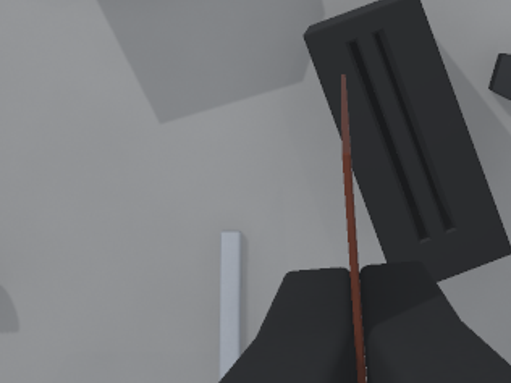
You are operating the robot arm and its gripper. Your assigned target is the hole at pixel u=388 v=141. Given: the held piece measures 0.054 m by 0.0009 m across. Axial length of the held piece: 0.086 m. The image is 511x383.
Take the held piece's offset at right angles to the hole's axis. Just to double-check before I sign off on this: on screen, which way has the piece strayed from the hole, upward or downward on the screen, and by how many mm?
Downward, 4 mm

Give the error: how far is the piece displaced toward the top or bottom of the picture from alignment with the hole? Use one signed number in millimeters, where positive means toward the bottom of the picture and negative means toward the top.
+4 mm

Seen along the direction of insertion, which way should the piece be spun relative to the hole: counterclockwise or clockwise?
It should be spun counterclockwise.

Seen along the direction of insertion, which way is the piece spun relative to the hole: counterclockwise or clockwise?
It's spun clockwise.

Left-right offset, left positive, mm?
10 mm

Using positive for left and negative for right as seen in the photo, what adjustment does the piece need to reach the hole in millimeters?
-10 mm
